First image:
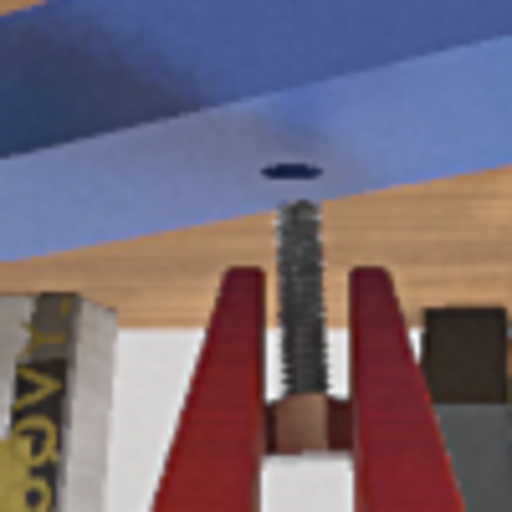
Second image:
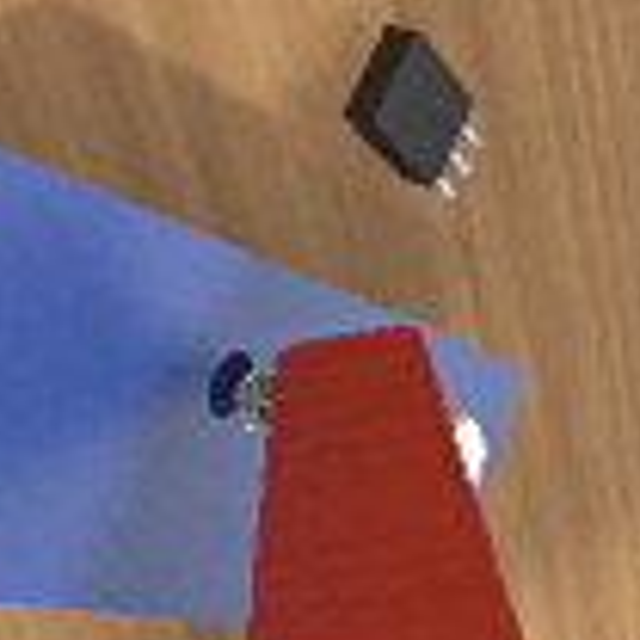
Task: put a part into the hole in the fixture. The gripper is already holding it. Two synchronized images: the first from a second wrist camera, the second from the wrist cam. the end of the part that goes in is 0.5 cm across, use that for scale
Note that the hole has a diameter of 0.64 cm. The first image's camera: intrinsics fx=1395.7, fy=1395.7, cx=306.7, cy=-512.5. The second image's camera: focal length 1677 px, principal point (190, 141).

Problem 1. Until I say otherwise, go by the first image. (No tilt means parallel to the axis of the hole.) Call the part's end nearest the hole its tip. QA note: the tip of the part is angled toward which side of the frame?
Left
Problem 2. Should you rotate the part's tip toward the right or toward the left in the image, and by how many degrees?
Toward the right, 3°
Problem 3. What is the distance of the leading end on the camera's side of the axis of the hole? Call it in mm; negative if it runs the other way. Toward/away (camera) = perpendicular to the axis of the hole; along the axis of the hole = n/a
+1.0
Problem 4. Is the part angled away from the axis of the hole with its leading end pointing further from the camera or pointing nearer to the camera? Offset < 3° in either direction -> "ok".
ok
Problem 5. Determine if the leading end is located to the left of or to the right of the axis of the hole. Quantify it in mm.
Right, 0.7 mm
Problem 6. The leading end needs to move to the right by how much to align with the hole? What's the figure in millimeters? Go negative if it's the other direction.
-0.7
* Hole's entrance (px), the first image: (291, 172)
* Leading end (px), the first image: (297, 205)
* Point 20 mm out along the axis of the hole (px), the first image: (289, 407)
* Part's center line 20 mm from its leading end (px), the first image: (308, 450)
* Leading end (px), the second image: (251, 397)
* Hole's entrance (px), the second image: (231, 384)
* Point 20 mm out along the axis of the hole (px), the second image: (419, 460)
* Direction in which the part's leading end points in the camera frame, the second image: [-0.75, -0.17, 0.64]
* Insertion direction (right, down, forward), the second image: [-0.75, -0.22, 0.62]
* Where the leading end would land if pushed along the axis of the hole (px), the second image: (223, 385)
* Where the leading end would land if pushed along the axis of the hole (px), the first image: (297, 169)
